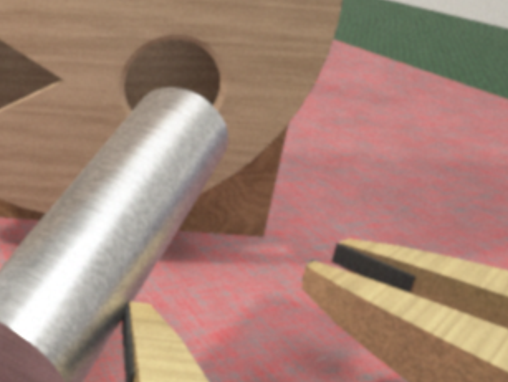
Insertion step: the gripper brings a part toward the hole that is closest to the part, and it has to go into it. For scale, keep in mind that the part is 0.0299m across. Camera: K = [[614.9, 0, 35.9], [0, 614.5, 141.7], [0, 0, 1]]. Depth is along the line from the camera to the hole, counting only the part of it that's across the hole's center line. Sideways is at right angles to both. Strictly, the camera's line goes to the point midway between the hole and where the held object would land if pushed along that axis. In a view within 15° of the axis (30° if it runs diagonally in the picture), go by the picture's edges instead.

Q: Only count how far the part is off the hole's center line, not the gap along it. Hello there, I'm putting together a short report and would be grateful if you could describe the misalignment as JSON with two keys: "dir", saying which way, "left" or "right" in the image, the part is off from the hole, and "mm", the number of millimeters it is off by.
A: {"dir": "left", "mm": 2}

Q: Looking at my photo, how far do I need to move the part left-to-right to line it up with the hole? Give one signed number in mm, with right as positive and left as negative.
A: +2 mm

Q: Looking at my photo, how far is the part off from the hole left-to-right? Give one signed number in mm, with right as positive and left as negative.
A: -2 mm

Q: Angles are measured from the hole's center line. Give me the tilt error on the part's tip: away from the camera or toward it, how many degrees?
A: Toward the camera, 4°

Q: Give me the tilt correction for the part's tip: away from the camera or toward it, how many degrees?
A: Away from the camera, 4°

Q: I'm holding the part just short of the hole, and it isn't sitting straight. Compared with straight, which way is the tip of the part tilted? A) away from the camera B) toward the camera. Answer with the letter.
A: B

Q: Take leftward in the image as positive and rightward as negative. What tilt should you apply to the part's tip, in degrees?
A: 34°

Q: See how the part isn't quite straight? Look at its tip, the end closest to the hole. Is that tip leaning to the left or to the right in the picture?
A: Right
